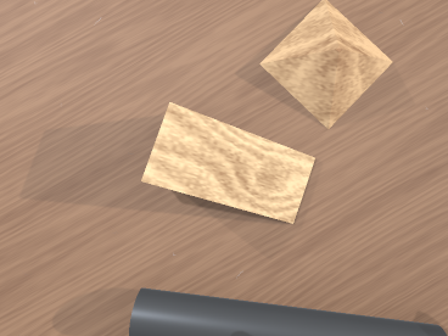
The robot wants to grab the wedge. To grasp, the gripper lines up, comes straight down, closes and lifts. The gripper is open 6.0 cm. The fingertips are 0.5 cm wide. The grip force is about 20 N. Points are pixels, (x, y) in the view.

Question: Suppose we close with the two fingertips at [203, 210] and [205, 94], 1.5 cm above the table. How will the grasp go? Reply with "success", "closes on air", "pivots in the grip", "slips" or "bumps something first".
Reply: success
